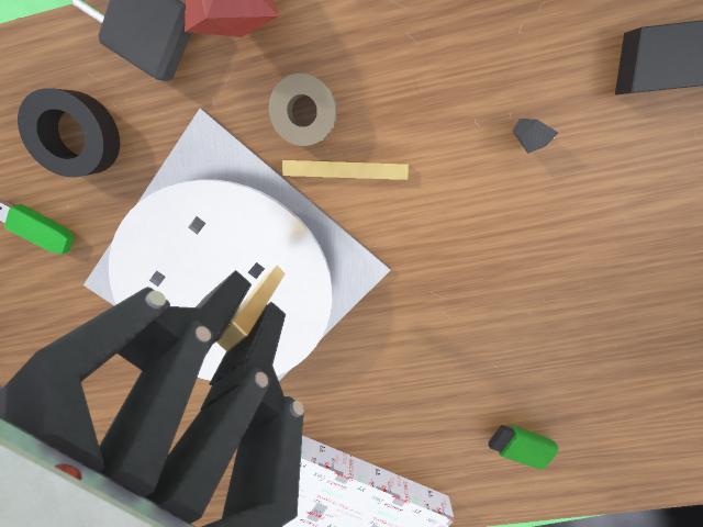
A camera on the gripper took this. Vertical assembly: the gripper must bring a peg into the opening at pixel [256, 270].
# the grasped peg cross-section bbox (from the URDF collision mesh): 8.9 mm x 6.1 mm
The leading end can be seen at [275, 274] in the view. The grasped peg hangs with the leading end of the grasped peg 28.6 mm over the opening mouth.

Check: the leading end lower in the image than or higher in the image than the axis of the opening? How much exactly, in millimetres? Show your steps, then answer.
Leading end at [275, 274], opening at [256, 270]
Gap along the axis ≈ 28.6 mm
Pushed straight in, it lands at [286, 255]
Its miss has a component of 16.0 px up in the image
Scale that way ≈ 1.6 px/mm
Offset = 16.0 / 1.6 = 10.0 mm
Final answer: 10.0 mm higher
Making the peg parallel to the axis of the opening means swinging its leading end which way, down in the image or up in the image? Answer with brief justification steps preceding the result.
Leading end at [275, 274]
50 mm back along its center line: [249, 309]
If it were straight, that would be at [245, 326]
The difference has a component of 16.5 px up in the image
At about 2.36 px/mm, that's 16.5 / 2.36 = 7.0 mm
Its rear end leans asin(7.0 / 50) = 8° that way, so its leading end points down in the image
Final answer: up
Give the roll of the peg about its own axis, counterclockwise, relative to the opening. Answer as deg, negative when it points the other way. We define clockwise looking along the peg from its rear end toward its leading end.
-8
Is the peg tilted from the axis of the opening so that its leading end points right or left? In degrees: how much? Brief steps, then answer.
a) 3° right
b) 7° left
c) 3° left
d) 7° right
Leading end at [275, 274]
50 mm back along its center line: [249, 309]
If it were straight, that would be at [245, 326]
The difference has a component of 5.7 px right
At about 2.65 px/mm, that's 5.7 / 2.65 = 2.2 mm
Its rear end leans asin(2.2 / 50) = 3° that way, so its leading end points left
Final answer: c
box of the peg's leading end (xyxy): [265, 265, 284, 283]
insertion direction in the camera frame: [0.03, -0.37, 0.93]
